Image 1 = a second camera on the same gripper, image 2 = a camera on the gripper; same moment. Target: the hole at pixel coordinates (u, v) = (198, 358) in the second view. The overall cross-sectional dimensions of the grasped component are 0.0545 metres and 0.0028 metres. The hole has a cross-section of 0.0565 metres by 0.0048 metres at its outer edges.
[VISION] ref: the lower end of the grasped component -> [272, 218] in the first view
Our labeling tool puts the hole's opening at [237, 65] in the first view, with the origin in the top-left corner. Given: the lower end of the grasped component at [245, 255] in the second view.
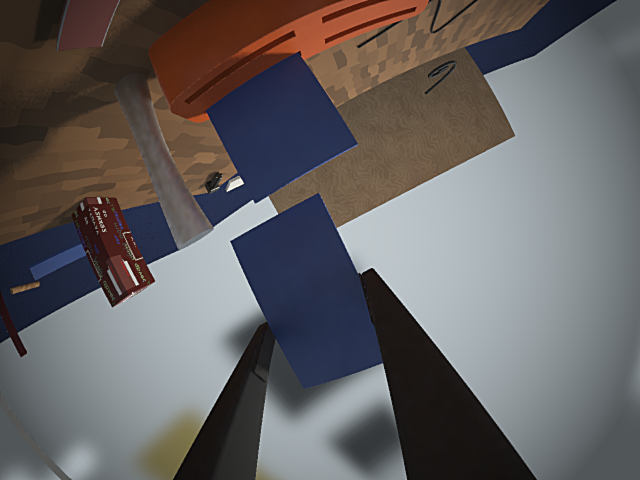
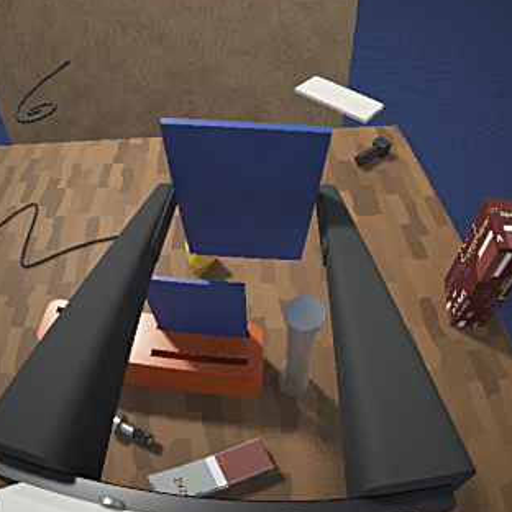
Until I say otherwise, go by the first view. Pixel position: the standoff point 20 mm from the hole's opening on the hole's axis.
[256, 98]

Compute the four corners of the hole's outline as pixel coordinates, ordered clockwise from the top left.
[183, 101], [293, 30], [295, 36], [189, 104]

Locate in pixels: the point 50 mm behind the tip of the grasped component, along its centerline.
[313, 306]

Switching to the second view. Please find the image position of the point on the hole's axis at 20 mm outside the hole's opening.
[193, 343]

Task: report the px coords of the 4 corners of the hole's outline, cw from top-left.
[152, 348], [247, 358], [247, 365], [150, 355]

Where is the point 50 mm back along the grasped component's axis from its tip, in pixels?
[245, 200]

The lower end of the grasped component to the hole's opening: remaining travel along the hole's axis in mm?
65.1 mm

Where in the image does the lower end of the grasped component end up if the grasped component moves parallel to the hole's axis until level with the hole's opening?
[248, 318]

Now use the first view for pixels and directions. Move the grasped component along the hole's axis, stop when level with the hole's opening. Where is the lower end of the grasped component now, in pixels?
[217, 117]

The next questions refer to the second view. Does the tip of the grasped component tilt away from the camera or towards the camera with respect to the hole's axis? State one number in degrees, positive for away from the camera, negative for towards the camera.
11

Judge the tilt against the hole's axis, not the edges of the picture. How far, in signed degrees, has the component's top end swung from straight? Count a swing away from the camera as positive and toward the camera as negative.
-11°

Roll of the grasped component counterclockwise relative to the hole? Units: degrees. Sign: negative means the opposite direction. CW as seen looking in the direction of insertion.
1

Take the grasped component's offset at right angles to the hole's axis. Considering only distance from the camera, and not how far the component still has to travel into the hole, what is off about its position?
It is too far from the camera

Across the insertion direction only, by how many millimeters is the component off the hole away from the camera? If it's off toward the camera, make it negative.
+22.0 mm

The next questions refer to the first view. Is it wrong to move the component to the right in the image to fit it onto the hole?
No

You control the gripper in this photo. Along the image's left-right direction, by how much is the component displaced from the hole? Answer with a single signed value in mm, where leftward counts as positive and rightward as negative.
+20.4 mm

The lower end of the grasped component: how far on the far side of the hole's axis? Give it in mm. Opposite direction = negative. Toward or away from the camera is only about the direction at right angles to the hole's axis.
34.5

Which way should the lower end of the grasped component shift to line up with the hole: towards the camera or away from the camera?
towards
